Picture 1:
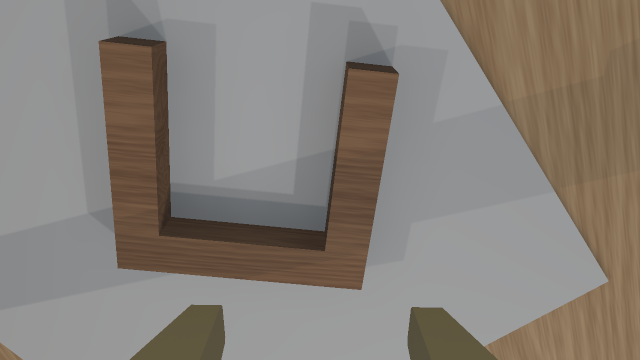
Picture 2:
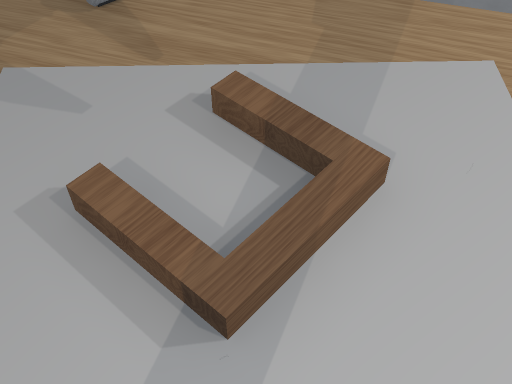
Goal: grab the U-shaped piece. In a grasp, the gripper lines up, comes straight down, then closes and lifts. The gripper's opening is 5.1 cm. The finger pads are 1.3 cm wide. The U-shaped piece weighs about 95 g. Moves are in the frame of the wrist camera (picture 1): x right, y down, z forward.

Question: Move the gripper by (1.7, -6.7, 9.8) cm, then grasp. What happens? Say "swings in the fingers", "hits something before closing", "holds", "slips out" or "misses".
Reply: holds

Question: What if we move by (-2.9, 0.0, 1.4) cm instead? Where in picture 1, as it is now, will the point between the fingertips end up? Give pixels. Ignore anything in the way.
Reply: (220, 308)

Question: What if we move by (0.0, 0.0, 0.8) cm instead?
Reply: (316, 314)

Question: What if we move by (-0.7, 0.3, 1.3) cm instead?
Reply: (292, 320)

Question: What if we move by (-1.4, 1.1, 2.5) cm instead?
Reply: (274, 332)

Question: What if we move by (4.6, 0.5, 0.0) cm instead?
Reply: (482, 339)

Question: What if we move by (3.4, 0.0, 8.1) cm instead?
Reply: (393, 267)

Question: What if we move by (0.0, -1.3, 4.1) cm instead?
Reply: (317, 252)
